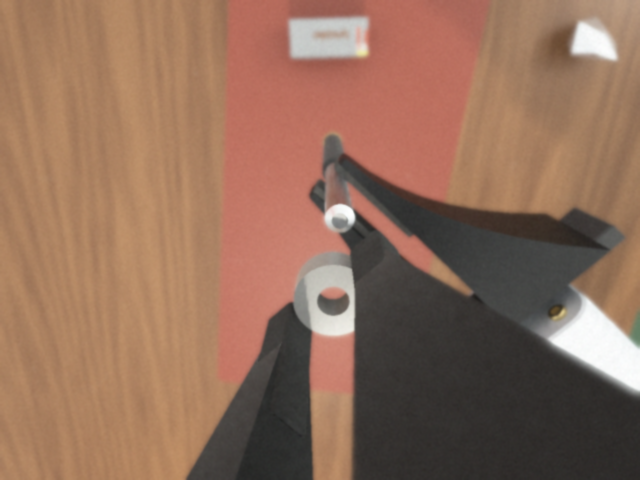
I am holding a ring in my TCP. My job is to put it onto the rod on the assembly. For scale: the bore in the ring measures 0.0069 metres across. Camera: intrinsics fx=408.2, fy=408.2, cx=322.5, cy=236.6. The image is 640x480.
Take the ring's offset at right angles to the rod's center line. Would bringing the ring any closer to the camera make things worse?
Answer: No

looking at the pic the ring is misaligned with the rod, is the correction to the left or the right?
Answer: to the right
